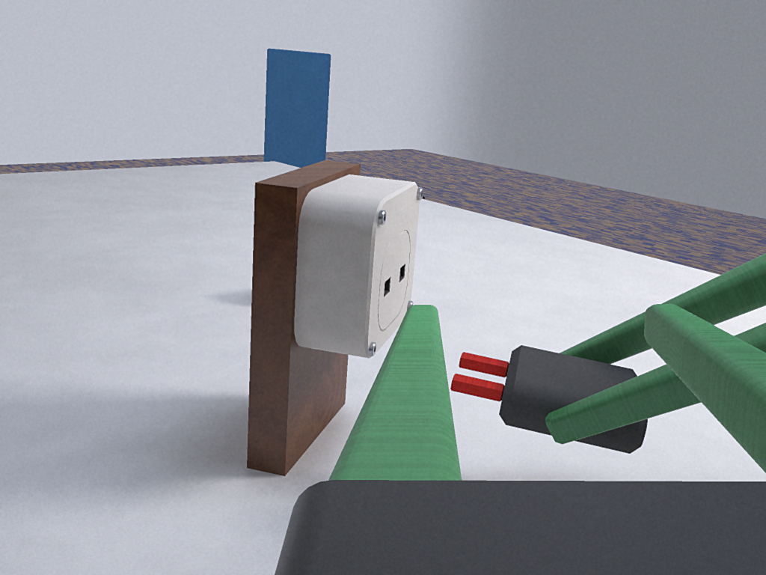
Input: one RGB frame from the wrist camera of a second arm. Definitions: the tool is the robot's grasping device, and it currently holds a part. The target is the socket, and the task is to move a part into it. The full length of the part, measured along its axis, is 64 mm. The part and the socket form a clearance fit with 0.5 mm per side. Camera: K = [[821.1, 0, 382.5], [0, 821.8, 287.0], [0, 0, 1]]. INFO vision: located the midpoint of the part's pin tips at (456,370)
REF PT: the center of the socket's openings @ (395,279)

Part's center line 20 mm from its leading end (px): (512,382)
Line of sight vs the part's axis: 87°
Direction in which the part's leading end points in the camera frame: [-0.97, -0.20, 0.16]
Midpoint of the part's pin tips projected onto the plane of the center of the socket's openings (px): (374,356)
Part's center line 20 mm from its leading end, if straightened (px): (512,379)

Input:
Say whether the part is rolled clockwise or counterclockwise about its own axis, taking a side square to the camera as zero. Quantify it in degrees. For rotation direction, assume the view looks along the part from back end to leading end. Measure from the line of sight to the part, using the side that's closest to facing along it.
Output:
22° counterclockwise

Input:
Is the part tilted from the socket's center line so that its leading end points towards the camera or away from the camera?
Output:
Towards

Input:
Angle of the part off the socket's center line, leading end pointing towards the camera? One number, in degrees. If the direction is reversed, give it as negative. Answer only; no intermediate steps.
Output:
5

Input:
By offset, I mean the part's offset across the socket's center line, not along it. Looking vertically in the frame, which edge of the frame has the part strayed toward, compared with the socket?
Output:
The bottom edge

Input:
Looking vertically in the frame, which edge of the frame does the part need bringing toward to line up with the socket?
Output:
The top edge

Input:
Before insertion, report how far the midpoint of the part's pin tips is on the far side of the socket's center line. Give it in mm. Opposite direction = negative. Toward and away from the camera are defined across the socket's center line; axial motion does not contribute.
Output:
-12.8

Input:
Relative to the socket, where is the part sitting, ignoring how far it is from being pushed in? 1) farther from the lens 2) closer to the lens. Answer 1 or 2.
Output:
2

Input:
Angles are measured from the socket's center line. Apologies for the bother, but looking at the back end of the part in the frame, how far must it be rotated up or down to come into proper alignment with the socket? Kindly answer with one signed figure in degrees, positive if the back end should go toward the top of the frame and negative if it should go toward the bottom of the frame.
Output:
+3°

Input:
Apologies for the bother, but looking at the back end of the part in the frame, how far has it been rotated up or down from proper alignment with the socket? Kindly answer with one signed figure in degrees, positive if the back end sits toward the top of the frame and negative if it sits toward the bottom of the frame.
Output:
-3°

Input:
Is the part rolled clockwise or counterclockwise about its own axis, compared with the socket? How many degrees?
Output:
0°
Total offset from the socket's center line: 31.8 mm
